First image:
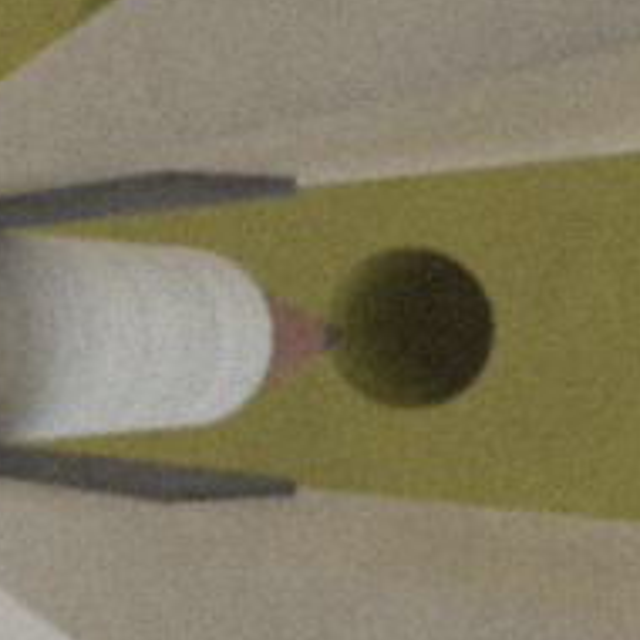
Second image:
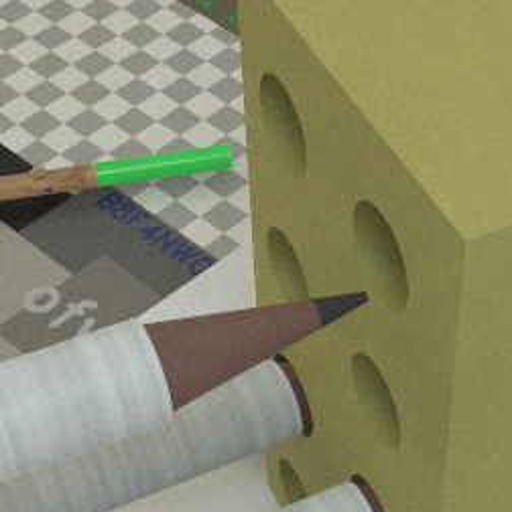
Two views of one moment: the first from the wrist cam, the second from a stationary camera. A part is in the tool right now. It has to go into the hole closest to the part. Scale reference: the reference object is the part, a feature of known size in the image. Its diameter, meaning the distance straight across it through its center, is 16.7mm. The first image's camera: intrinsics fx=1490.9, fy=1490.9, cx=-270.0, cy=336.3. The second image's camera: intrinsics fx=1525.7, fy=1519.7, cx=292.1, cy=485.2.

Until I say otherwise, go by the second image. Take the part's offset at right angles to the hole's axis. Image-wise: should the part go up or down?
Up

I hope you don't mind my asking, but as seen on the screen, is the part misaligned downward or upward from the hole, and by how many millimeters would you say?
Downward, 5 mm

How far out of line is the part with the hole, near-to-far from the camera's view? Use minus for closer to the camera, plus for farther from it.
+5 mm

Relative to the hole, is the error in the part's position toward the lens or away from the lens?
Away from the lens
